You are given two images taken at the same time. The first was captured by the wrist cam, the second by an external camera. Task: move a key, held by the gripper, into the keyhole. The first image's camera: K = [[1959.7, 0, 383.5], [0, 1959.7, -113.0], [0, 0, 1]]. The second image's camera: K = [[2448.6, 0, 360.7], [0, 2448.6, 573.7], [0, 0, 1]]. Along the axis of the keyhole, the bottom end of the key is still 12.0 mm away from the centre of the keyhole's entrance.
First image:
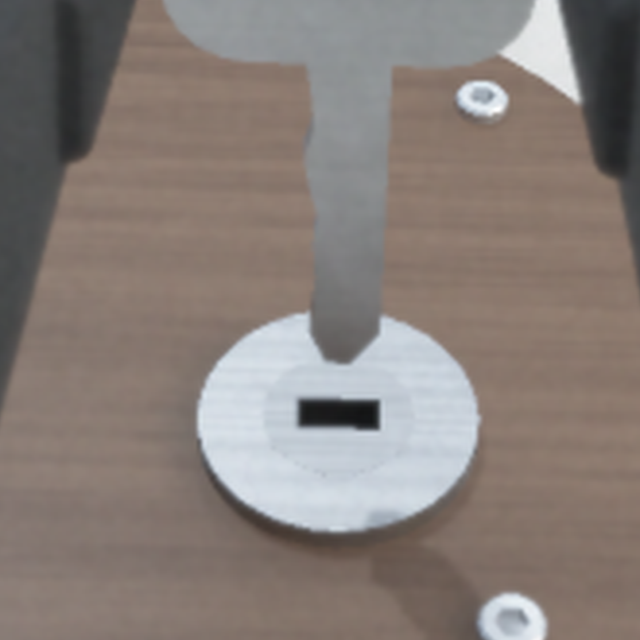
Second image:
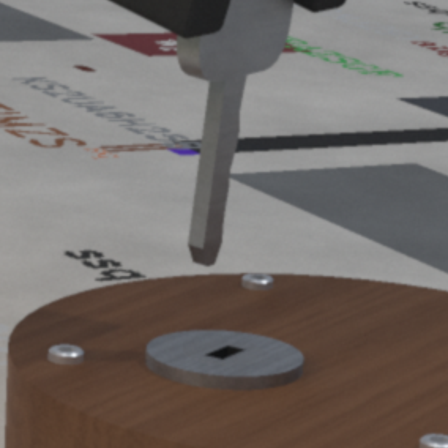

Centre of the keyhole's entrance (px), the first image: [338, 414]
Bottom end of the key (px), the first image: [338, 351]
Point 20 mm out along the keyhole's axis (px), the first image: [344, 230]
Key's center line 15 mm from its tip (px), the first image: [343, 191]
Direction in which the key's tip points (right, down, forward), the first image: [-0.03, 0.87, 0.49]
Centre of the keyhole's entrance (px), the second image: [225, 352]
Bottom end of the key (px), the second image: [203, 263]
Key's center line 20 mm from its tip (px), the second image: [222, 123]
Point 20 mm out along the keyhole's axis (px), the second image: [234, 213]
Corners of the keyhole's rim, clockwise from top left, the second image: [203, 355], [227, 345], [246, 349], [222, 360]
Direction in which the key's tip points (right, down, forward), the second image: [-0.16, 0.91, 0.40]
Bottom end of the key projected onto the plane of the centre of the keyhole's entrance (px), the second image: [198, 345]
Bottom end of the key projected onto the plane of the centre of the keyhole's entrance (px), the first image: [334, 459]

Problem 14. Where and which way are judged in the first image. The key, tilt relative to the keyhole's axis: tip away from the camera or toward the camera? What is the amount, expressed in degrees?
4.6° toward

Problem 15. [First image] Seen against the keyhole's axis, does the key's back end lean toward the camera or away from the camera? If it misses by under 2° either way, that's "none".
Away

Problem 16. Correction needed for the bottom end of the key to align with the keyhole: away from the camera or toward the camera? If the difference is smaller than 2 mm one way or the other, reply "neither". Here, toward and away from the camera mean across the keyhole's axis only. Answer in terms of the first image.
Away

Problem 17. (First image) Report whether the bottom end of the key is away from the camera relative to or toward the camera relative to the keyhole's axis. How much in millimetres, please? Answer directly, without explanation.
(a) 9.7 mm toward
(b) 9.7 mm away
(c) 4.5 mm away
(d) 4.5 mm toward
d
